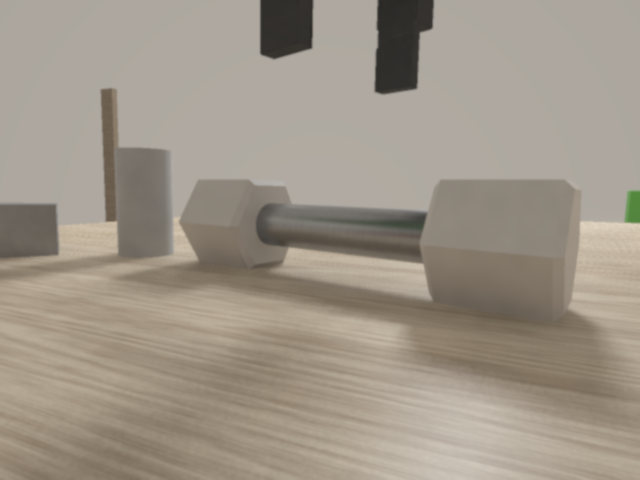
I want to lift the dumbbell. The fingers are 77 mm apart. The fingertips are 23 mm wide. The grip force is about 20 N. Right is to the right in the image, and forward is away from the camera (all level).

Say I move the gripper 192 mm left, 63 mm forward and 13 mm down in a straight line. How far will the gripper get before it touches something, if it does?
All the way
